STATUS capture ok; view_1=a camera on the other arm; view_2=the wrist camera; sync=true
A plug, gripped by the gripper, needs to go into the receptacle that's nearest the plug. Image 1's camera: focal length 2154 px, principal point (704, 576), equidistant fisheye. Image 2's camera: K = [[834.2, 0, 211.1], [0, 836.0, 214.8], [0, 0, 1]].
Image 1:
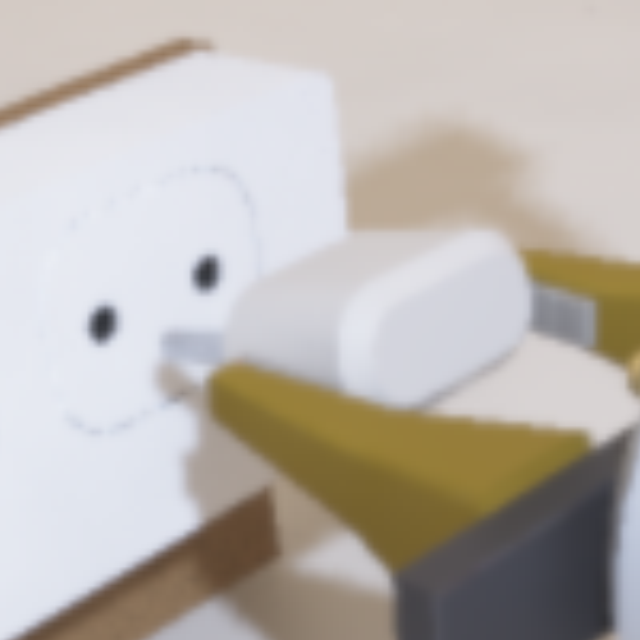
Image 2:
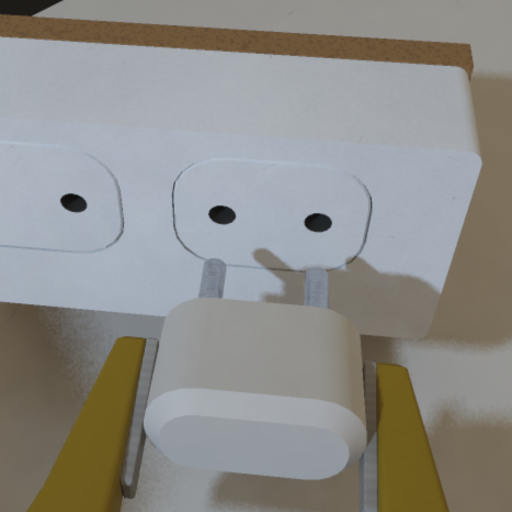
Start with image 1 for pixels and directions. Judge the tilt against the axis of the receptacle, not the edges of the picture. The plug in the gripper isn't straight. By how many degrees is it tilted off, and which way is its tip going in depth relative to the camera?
5.3°, tip away from the camera
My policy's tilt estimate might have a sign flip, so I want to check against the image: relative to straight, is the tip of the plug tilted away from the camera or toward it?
The tip is tilted away from the camera.
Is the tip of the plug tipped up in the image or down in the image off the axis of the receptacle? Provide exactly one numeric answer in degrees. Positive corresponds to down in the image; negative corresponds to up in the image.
9.5
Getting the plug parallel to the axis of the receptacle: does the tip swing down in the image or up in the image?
Up
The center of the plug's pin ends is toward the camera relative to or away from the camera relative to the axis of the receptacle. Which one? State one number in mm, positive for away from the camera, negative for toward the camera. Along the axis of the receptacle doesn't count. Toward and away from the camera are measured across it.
0.1
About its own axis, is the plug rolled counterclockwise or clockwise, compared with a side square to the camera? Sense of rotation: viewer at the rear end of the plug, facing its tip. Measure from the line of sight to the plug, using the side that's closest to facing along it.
Counterclockwise
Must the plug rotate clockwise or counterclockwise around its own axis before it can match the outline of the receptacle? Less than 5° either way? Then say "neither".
neither
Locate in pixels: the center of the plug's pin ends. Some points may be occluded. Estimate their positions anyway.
(222, 318)
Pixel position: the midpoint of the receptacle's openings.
(156, 298)
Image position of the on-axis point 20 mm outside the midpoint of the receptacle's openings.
(259, 328)
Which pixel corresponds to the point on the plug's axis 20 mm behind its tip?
(328, 322)
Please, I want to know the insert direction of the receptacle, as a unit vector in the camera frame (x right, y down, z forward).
[-0.82, -0.28, 0.50]
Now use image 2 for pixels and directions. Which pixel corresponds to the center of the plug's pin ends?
(265, 269)
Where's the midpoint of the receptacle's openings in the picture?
(269, 218)
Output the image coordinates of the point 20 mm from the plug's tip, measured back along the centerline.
(260, 345)
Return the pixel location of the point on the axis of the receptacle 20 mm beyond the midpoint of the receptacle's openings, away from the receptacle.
(262, 299)
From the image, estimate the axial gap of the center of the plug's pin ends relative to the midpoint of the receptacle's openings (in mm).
13.0 mm
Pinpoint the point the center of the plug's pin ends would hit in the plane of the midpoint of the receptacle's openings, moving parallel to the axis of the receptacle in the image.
(270, 219)
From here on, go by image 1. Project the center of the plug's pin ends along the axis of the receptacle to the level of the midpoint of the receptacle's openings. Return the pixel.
(156, 299)
